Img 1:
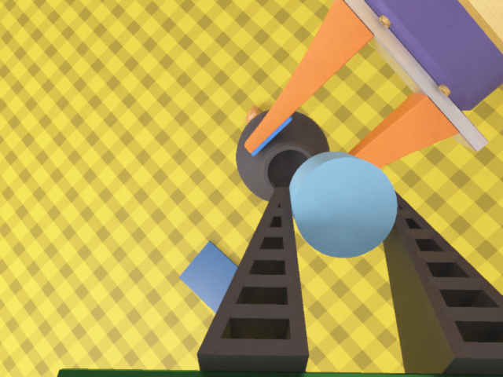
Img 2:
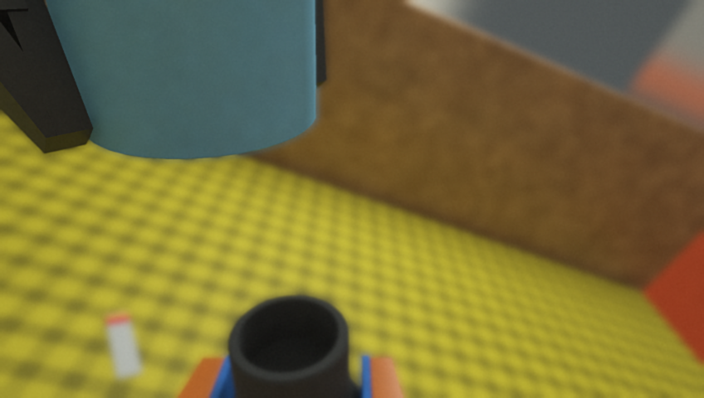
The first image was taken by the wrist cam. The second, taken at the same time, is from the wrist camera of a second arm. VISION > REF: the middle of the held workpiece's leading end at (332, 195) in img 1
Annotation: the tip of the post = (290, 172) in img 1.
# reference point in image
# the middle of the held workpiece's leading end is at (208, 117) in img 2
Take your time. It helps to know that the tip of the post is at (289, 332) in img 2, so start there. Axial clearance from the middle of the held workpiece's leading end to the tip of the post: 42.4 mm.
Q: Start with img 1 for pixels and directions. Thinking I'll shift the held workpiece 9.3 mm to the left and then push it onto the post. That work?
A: No. Tilt the held workpiece's back end 2° toward the bottom of the picture, pivoting on its leading end. Then make that move, and push it straight on.
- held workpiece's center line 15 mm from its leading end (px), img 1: (342, 205)
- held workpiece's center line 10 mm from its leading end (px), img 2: (196, 31)
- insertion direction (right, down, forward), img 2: [0.00, 0.89, 0.46]
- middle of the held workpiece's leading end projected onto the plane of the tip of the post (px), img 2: (246, 361)
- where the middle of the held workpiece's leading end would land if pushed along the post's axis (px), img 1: (313, 171)
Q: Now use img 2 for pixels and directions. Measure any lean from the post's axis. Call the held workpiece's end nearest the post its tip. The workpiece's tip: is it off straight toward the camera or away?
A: Away, by 2°.
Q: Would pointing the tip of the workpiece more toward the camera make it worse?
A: No
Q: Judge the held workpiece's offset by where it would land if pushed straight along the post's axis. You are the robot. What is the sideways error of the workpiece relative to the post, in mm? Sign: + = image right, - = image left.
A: -7.8 mm
